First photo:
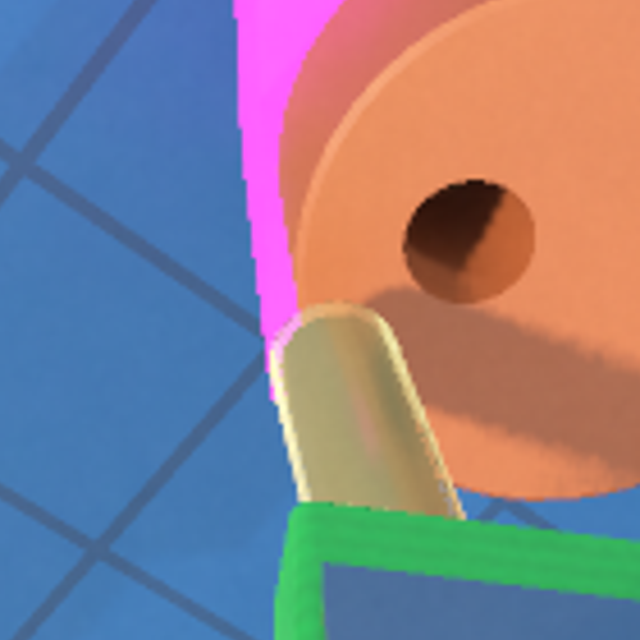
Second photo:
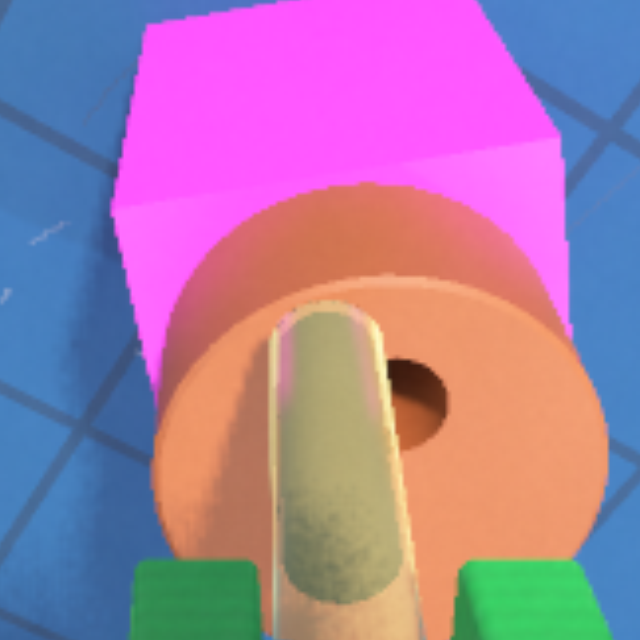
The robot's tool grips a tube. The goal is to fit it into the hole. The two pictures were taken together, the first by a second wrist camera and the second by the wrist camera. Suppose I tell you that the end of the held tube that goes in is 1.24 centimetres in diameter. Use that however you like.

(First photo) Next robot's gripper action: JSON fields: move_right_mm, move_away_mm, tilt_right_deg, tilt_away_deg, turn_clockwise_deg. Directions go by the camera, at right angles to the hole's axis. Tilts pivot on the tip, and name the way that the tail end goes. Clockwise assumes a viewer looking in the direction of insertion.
{"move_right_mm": 15.9, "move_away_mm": -2.7, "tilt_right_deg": -3, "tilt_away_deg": -3, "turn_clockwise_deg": 0}
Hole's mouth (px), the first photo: [469, 243]
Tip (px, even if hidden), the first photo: [331, 354]
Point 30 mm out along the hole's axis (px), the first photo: [530, 388]
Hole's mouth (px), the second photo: [393, 406]
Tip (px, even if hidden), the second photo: [325, 344]
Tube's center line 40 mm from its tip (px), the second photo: [345, 592]
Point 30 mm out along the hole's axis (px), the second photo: [425, 558]
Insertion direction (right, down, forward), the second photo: [0.02, -0.50, 0.87]
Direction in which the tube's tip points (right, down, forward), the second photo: [0.03, -0.55, 0.83]
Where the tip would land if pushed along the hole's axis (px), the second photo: [320, 308]
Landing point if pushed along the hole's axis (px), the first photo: [324, 314]
